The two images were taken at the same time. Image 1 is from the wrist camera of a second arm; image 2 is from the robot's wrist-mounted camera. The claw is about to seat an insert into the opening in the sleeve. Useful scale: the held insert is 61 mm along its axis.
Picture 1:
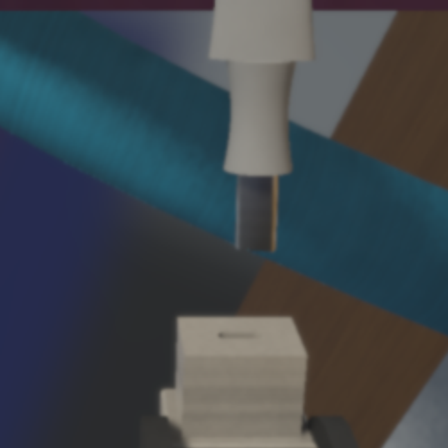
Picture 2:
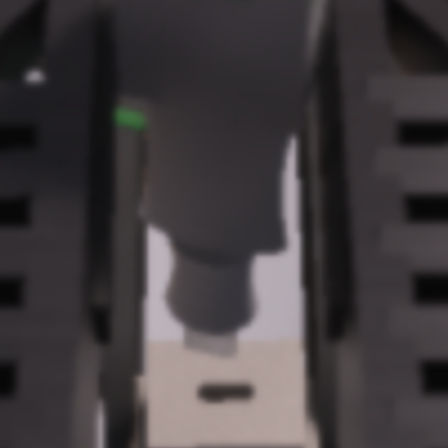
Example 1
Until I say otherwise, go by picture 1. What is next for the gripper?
Swing the insert's tail end 2° toward the viewer, pivoting on its tip. Twist it 15° anticlockwise, as seen from its tail end. Move the insert 1.1 mm to the left and 1.0 mm toward the viewer. Then push it straight in.

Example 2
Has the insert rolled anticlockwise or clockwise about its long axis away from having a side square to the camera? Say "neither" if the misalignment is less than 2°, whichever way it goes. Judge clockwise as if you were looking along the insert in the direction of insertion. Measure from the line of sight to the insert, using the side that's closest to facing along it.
Clockwise

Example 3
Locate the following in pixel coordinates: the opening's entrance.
(239, 335)

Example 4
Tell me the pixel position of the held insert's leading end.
(255, 249)

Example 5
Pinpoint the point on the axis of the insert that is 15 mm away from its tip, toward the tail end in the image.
(260, 99)

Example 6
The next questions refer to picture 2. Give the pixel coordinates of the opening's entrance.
(225, 392)

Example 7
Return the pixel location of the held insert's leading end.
(209, 348)

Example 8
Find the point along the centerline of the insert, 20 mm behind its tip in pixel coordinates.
(214, 220)

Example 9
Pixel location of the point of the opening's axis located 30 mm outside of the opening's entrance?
(226, 190)

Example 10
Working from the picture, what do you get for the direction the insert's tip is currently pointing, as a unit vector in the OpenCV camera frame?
[0.08, 0.48, 0.87]

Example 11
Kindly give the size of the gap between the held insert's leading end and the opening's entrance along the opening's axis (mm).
9.1 mm

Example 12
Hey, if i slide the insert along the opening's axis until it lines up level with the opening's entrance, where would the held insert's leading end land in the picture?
(210, 401)

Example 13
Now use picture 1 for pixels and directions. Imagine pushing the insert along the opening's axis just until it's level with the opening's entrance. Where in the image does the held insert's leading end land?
(250, 332)
